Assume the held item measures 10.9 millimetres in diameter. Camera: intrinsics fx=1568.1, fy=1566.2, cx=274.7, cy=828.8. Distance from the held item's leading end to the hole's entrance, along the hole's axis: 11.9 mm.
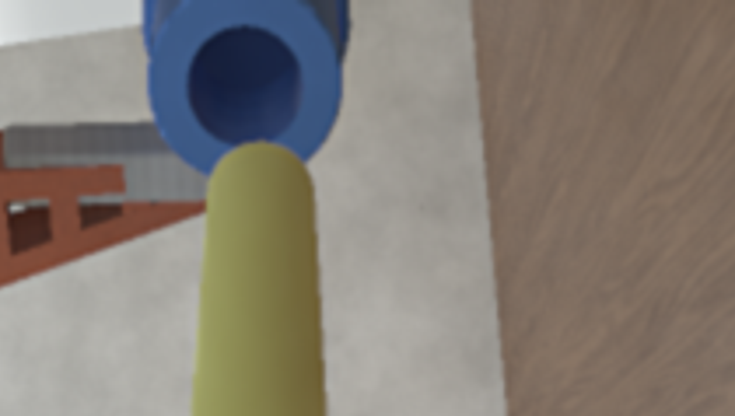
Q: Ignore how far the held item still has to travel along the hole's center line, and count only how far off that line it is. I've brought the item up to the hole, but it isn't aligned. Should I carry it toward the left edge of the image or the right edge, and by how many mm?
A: The left edge, 1.7 mm
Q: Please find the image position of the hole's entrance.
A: [245, 87]
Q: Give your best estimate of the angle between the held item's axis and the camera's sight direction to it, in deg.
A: 21 degrees
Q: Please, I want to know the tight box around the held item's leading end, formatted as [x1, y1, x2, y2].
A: [207, 142, 315, 251]
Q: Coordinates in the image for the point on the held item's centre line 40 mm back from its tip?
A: [259, 386]
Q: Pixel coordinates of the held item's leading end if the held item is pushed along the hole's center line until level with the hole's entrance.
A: [261, 150]
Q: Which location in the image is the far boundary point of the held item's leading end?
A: [260, 251]
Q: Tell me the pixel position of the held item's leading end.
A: [261, 198]
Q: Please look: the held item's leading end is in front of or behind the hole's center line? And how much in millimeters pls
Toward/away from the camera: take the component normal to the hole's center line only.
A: behind, 6.3 mm
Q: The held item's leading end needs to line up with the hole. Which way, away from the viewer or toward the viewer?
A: toward
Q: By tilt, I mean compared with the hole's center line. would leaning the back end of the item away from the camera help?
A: yes
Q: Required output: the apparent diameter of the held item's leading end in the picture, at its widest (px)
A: 109 px
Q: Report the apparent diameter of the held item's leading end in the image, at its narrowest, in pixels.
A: 108 px
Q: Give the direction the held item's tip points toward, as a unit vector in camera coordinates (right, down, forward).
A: [0.00, -0.68, 0.73]
